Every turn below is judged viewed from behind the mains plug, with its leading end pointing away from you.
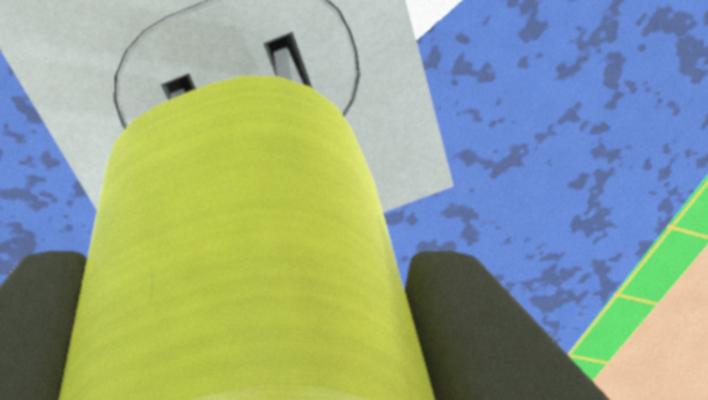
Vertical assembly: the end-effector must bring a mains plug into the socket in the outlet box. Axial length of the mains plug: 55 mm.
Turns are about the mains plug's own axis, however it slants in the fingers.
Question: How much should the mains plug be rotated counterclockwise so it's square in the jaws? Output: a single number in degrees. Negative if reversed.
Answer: -24
